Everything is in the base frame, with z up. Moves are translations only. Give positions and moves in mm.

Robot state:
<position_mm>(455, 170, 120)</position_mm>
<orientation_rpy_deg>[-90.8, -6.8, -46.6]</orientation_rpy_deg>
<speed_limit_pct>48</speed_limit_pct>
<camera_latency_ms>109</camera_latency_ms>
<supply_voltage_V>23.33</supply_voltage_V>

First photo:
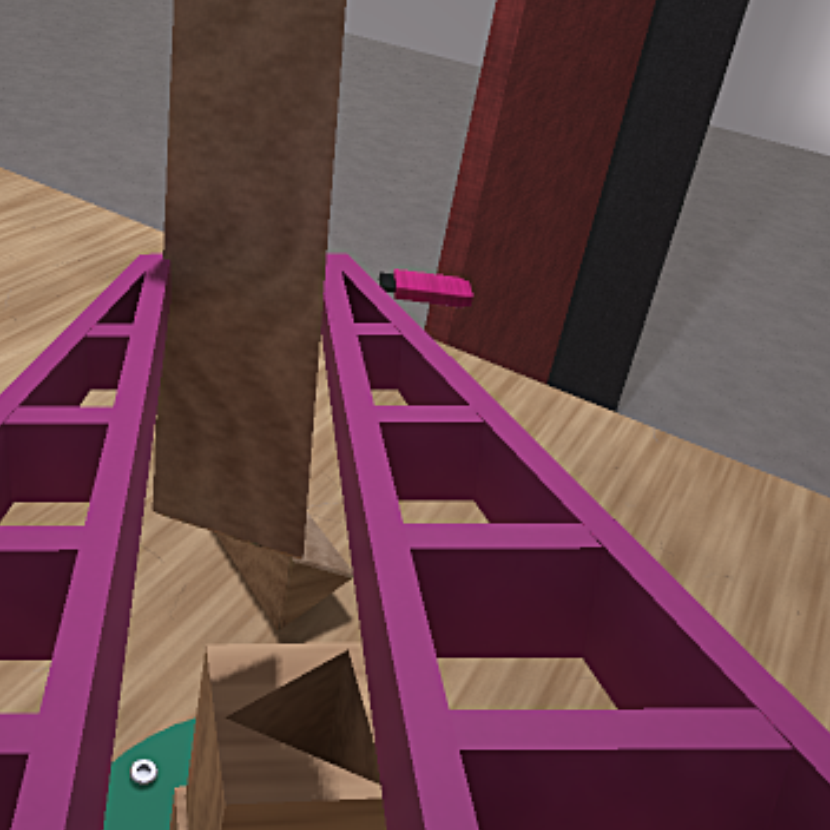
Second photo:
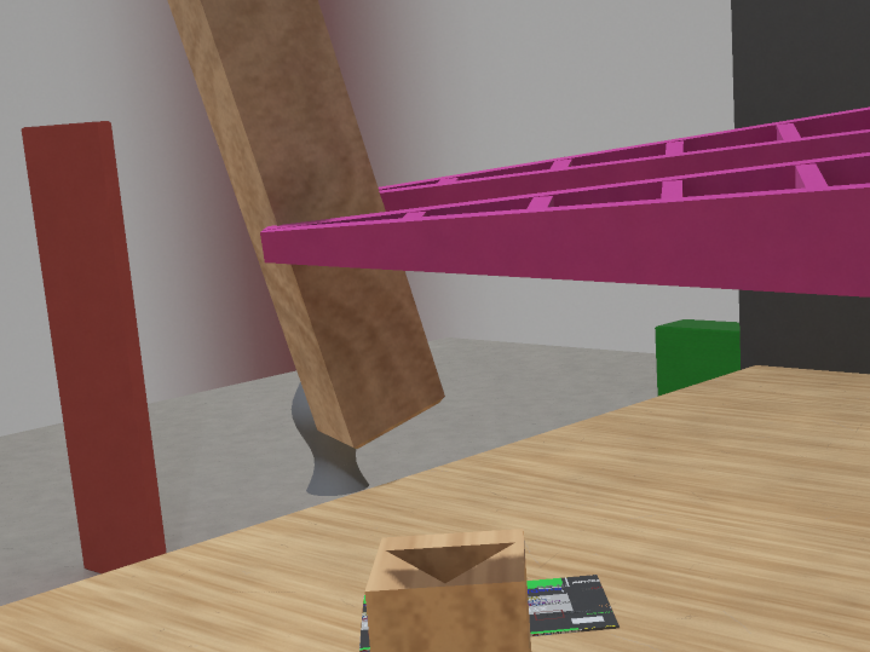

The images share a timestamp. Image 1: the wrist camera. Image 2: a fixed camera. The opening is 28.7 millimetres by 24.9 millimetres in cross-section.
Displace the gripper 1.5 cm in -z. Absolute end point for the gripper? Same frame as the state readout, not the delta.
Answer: (455, 170, 105)
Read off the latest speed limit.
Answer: 48%
